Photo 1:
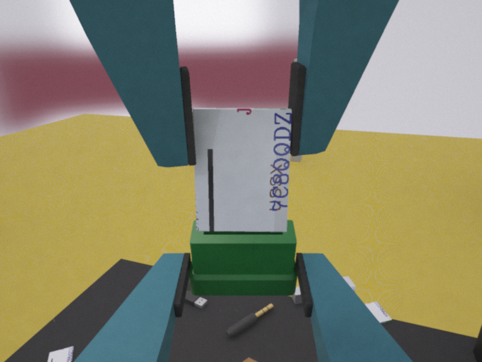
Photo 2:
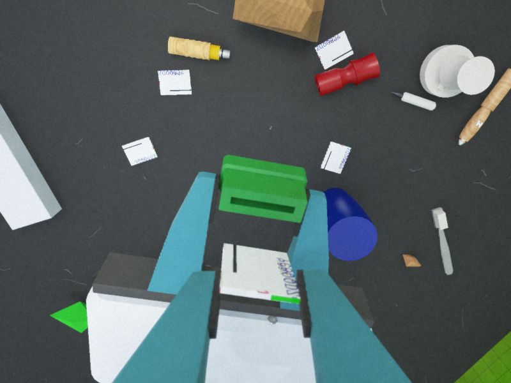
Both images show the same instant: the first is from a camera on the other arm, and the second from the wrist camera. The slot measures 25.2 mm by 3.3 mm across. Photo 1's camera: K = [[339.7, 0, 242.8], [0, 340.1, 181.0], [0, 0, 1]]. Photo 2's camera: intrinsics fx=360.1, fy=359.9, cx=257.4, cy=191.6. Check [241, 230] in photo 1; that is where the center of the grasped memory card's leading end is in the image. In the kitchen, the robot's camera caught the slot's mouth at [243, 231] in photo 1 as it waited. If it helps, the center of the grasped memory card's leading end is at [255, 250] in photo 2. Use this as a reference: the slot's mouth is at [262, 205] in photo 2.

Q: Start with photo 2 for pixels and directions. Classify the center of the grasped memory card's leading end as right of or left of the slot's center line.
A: left
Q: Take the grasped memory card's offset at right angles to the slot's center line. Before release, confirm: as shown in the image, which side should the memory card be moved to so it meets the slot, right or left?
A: Right
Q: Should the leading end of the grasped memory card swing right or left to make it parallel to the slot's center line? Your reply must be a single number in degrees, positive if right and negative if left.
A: 4
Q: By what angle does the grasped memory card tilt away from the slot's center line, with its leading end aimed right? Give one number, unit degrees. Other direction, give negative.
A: -4
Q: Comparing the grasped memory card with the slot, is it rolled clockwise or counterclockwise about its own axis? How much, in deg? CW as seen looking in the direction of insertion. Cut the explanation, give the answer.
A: 1° clockwise
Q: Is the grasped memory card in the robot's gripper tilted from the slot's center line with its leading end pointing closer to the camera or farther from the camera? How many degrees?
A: 19° farther
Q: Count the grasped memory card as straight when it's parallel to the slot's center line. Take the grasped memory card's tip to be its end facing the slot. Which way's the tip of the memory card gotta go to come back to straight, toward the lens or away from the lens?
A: Toward
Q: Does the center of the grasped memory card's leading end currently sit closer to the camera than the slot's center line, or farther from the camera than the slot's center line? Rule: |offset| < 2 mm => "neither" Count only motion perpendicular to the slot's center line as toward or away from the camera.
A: farther
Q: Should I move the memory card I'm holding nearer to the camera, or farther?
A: I should move it nearer.
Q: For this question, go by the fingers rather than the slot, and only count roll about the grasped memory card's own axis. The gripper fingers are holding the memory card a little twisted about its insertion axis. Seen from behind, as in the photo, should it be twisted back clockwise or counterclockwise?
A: Counterclockwise
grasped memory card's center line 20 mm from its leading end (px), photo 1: [241, 156]
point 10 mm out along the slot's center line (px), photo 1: [243, 206]
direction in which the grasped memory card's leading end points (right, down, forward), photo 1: [0.00, 0.97, 0.25]
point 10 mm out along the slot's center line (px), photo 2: [262, 221]
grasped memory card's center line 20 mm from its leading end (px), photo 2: [258, 276]
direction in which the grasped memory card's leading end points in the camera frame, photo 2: [-0.06, -0.26, 0.96]
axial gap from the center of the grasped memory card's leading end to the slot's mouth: 11.8 mm
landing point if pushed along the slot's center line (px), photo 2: [255, 230]
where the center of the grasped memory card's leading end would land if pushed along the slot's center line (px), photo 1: [241, 261]
